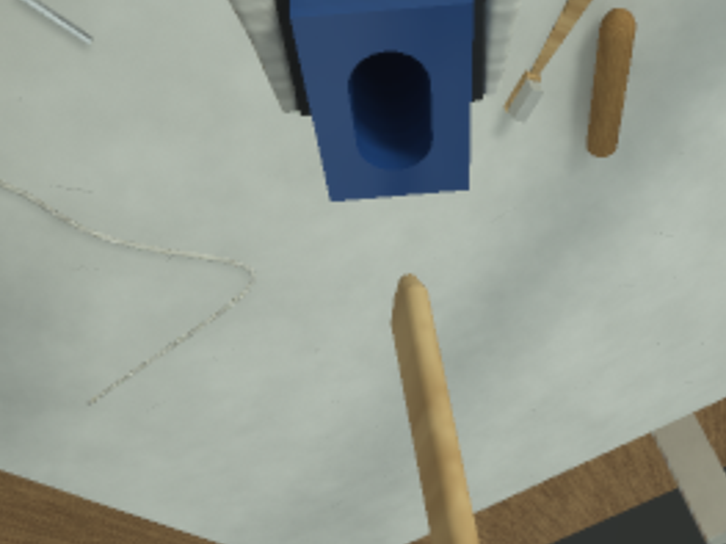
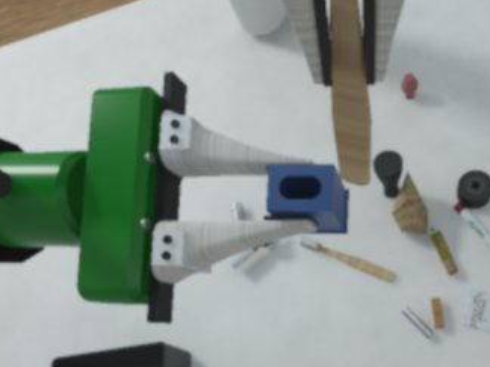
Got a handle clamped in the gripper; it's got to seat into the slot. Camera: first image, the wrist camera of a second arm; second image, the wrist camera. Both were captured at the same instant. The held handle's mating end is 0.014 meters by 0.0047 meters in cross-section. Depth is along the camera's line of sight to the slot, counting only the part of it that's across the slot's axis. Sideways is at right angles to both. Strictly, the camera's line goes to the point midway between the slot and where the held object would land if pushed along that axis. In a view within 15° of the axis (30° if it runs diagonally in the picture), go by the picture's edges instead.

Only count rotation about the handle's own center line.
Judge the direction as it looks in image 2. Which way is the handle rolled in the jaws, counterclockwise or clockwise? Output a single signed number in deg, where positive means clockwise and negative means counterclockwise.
+20
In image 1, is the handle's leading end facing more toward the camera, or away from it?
Away
